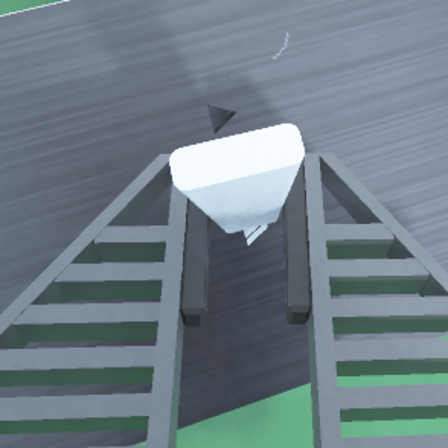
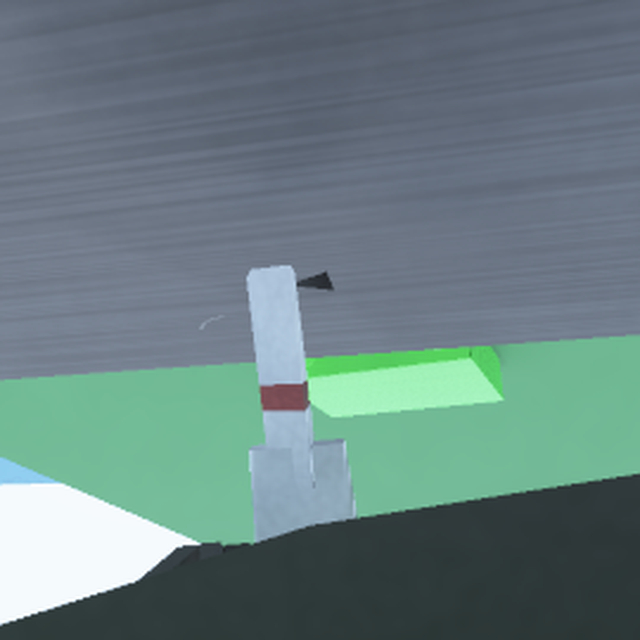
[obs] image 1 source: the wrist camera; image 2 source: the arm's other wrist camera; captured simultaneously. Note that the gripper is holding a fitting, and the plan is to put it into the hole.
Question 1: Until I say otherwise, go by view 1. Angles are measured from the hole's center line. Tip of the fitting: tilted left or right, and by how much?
Right by 7°
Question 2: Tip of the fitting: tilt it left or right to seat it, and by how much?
Left by 7°
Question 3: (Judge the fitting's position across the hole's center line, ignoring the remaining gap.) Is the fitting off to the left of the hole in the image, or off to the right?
It's off to the right.
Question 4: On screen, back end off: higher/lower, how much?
Higher, 22°
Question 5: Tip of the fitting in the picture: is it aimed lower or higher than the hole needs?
lower
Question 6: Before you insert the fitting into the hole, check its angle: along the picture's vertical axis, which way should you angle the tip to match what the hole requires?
Up
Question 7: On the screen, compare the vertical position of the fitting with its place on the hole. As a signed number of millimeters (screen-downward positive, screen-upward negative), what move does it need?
-17.4 mm
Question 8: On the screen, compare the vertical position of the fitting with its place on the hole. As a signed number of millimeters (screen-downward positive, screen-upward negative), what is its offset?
+17.4 mm
